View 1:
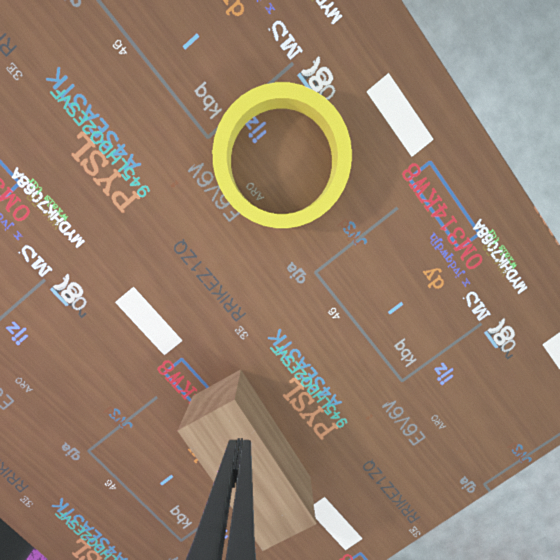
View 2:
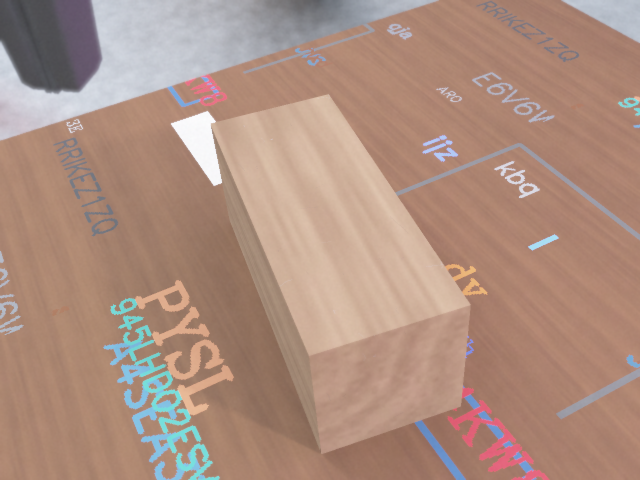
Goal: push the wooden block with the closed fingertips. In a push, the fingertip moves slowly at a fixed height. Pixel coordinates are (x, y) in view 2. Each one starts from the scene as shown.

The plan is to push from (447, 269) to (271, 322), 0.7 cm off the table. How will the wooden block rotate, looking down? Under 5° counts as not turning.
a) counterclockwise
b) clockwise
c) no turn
b

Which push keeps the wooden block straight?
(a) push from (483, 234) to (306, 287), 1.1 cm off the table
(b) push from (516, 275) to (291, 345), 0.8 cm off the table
(a)

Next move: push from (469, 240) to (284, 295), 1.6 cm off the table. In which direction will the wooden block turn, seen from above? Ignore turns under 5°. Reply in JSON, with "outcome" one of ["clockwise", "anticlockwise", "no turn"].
{"outcome": "clockwise"}

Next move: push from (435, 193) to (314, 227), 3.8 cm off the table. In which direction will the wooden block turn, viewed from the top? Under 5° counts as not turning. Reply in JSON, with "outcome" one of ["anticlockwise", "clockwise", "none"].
{"outcome": "none"}

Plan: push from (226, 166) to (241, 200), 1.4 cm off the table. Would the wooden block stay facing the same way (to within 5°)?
Yes

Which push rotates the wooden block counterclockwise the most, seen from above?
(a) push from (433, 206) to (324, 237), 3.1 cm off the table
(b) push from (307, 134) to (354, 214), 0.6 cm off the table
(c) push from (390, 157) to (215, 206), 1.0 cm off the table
(c)

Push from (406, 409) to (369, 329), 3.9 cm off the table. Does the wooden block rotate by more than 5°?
No

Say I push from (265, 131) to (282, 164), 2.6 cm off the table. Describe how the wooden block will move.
It slides along with almost no turn.

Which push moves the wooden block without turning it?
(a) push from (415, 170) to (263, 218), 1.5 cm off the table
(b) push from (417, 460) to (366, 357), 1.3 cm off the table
(b)
